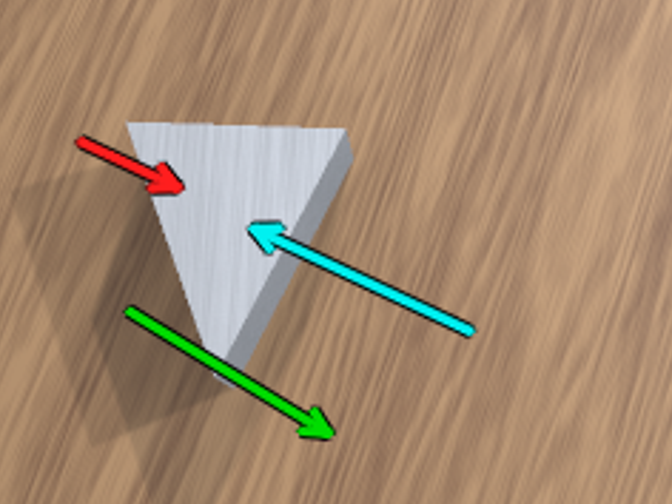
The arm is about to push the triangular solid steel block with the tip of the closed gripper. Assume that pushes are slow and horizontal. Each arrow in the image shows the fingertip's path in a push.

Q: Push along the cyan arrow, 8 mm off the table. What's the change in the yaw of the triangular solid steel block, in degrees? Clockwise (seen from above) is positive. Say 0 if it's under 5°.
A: 0
